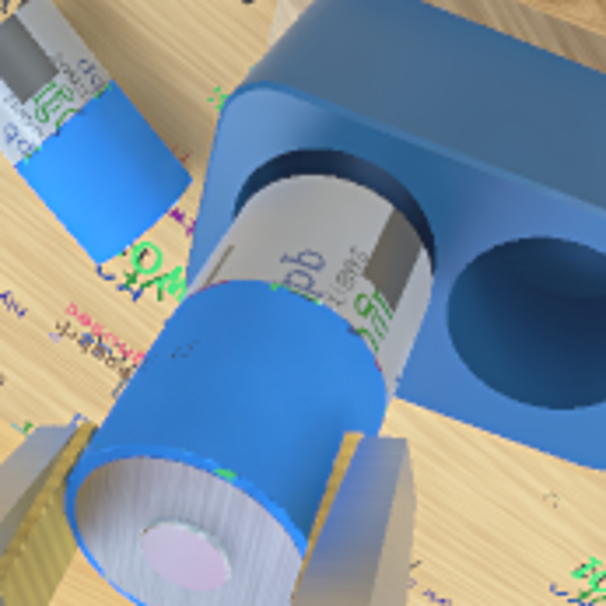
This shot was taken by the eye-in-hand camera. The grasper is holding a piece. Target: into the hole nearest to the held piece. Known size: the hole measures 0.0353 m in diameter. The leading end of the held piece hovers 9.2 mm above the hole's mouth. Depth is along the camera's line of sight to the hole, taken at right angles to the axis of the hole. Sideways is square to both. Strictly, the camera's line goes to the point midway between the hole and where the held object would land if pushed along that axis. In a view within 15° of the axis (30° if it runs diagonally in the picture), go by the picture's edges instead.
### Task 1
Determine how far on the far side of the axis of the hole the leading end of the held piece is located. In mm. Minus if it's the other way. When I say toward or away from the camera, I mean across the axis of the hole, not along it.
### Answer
-2.9
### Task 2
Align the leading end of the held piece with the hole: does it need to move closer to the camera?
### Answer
No
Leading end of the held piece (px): [330, 266]
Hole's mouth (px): [332, 243]
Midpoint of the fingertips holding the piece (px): [224, 456]
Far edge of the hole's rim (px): [294, 315]
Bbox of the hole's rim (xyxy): [233, 148, 435, 330]
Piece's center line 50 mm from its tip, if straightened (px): [218, 487]
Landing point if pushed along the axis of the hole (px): [347, 235]
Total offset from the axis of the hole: 3.3 mm
